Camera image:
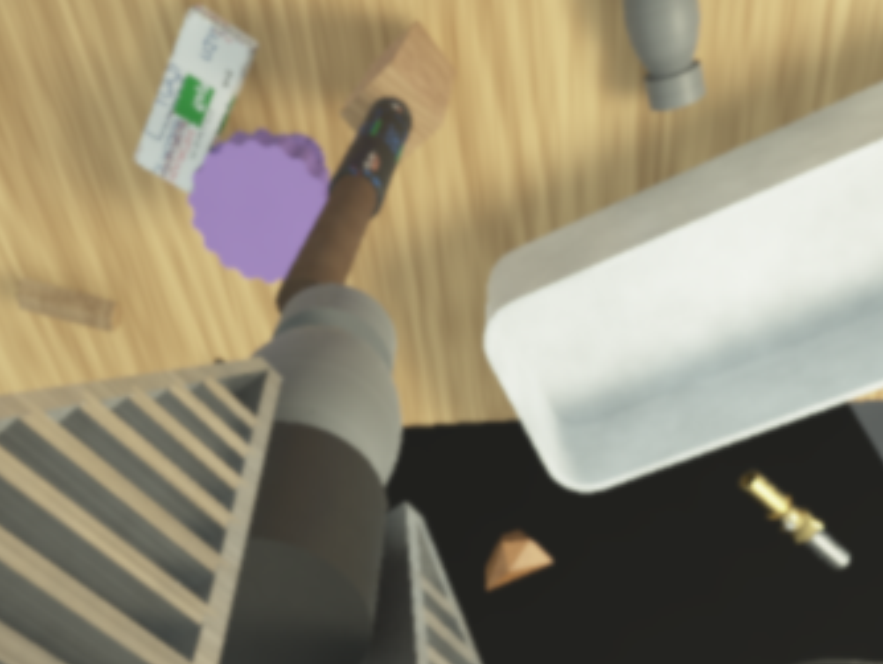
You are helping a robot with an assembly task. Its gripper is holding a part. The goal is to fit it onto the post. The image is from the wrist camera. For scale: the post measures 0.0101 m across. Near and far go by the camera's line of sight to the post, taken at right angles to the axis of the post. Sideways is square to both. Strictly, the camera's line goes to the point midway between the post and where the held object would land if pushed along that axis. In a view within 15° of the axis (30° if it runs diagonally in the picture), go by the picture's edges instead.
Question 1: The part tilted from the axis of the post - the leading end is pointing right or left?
Left
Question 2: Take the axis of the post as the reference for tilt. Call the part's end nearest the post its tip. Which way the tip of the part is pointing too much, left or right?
It points too much to the left.
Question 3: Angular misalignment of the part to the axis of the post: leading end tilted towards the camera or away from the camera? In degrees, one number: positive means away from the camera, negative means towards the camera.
3.0
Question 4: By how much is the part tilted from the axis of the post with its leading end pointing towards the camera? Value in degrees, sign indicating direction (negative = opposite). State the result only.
-3.0
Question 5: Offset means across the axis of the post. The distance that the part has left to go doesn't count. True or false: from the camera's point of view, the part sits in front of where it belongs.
False
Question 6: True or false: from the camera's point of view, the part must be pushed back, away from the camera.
False
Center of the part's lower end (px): (337, 339)
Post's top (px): (304, 305)
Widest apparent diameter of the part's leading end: 121 px
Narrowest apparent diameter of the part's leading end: 105 px
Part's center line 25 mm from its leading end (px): (317, 410)
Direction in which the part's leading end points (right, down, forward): [-0.05, -0.58, 0.81]
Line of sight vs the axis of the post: 28.0°
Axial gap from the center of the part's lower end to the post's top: 4 mm
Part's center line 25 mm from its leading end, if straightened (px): (309, 415)
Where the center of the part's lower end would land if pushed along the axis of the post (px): (341, 328)
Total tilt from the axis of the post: 3.5°
